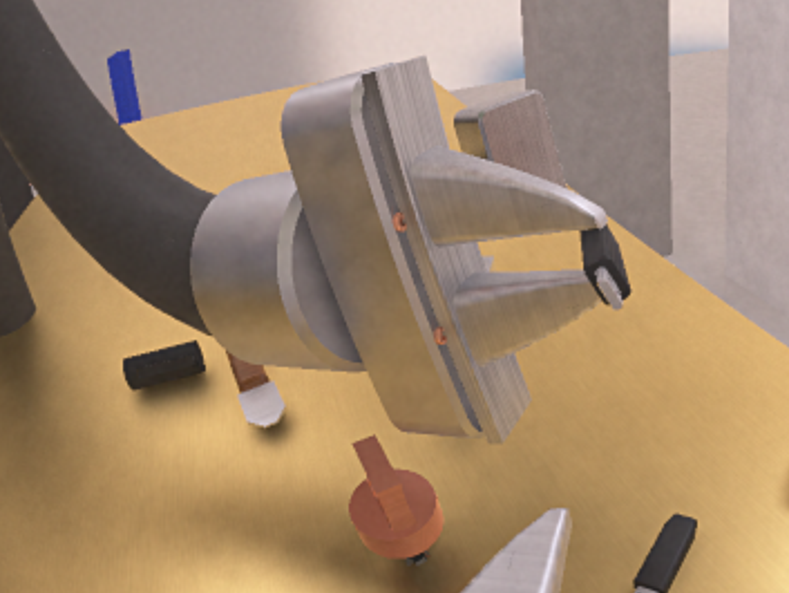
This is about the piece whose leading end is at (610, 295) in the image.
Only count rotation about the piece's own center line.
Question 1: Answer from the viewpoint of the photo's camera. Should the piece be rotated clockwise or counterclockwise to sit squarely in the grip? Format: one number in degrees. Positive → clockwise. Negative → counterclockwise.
16
